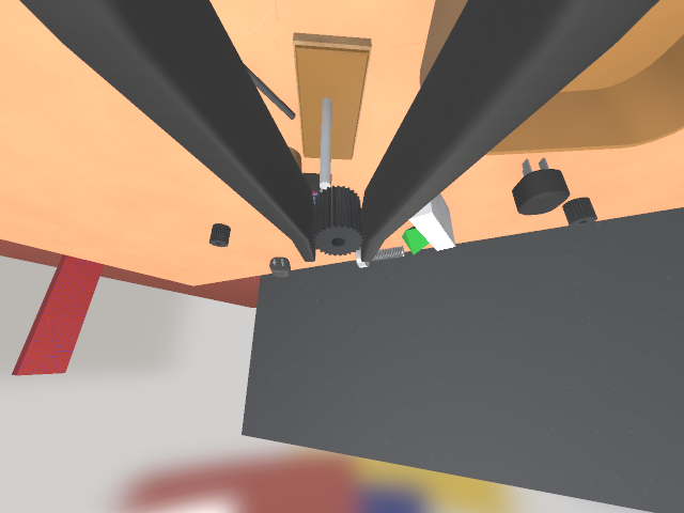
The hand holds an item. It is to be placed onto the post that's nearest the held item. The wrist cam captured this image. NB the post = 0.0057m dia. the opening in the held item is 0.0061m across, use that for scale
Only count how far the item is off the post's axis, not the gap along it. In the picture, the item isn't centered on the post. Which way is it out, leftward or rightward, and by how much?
Rightward, 6.3 mm
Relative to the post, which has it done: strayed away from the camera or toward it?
toward
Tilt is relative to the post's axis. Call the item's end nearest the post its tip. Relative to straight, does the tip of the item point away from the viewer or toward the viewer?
away
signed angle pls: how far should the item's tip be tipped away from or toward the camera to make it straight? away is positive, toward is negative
-12°
